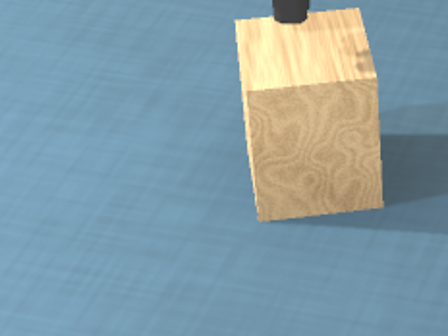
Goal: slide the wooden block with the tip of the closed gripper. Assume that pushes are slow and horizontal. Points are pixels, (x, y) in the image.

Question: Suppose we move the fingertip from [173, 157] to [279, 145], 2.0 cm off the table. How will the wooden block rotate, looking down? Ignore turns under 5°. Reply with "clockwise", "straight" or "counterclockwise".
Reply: counterclockwise
